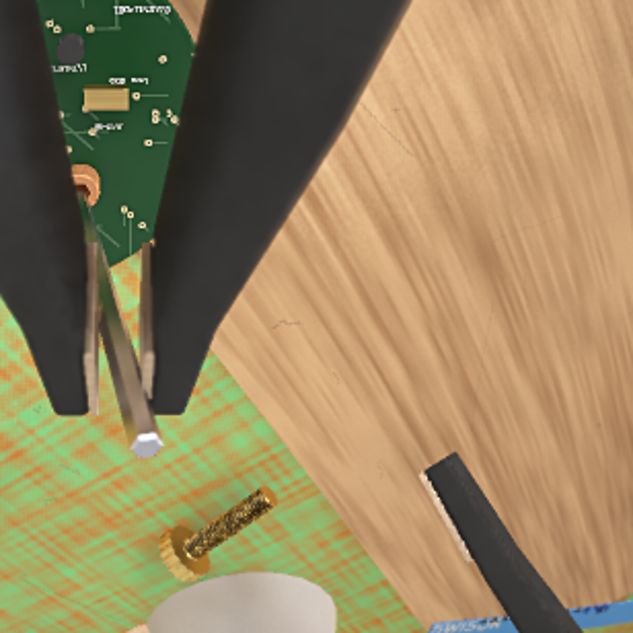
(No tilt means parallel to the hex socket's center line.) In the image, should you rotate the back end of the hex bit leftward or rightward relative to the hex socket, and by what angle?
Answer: Leftward, 9°
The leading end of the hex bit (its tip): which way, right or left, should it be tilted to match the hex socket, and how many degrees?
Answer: Right, 9°
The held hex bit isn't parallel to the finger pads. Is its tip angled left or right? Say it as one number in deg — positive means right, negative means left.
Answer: -9
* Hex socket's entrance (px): (79, 193)
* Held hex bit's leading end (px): (77, 200)
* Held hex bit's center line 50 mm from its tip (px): (112, 326)
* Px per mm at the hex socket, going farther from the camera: 4.0
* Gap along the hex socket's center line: 3.8 mm
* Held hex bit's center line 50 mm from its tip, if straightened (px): (63, 329)
